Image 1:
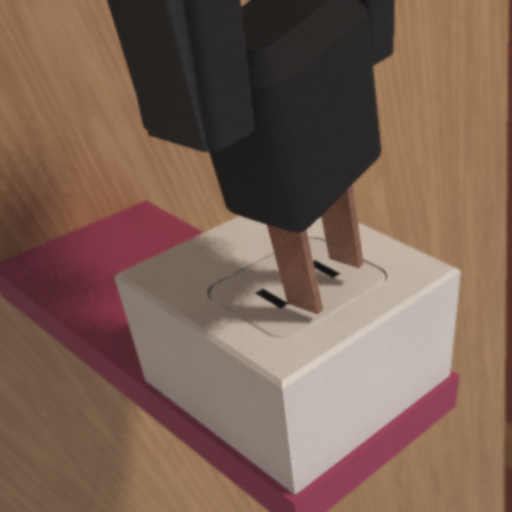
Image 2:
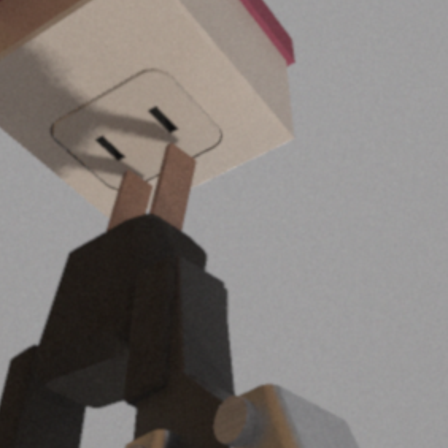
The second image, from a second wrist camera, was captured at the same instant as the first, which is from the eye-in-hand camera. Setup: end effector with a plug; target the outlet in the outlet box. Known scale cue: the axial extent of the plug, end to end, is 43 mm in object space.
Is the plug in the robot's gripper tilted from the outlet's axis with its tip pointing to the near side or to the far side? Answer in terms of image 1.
far side
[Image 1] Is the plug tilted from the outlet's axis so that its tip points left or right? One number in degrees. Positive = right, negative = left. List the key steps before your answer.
Tip at x=326, y=284
30 mm back along its center line: x=292, y=115
If it were straight, that would be at x=317, y=102
The difference has a component of 25.3 px left
At about 7.21 px/mm, that's 25.3 / 7.21 = 3.5 mm
Its rear end leans asin(3.5 / 30) = 7° that way, so its tip points right
Answer: 7
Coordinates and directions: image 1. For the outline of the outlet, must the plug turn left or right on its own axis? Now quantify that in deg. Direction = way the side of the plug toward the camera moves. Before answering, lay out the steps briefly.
Across its tip, its midline runs from x=311, y=279 to x=341, y=290
Matched to the outlet, that would run from x=313, y=277 to x=339, y=292
So it's rolled about 11° right
Answer: 11° left
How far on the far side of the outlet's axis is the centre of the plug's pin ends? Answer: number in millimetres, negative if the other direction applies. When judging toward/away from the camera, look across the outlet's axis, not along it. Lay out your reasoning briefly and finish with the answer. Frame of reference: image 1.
Image 1: tip at x=326, y=284, outlet at x=298, y=283
Image 2: tip at x=159, y=165, outlet at x=136, y=134
Let g be the gap along the axis, d the offset away from image 1's camera, and s the offset to the right in image 1
s ≈ 4.9 mm
In image 1 it looks -0.6 mm out along the axis: 0.84 g + 0.55 d - 0.01 s = -0.6
In image 2 it looks 5.1 mm out along the axis: 0.67 g - 0.74 d - 0.04 s = 5.1
Solving: g = 2.5 mm, d = -4.9 mm
Answer: -4.9
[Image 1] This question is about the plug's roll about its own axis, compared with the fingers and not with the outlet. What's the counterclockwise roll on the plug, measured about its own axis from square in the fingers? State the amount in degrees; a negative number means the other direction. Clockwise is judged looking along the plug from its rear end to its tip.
0
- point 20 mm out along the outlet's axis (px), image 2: x=124, y=214
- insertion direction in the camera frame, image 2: [0.00, -0.67, 0.75]
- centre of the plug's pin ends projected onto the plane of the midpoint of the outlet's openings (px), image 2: x=160, y=155
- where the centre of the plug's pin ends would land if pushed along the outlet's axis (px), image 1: x=327, y=297
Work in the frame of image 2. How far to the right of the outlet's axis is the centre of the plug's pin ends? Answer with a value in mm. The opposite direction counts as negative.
5.0
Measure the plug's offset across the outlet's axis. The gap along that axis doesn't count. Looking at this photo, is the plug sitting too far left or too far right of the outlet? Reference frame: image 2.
It's sitting too far right.
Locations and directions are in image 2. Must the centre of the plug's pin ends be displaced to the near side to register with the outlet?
yes
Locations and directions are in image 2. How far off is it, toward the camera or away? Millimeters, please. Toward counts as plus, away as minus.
-4.8 mm
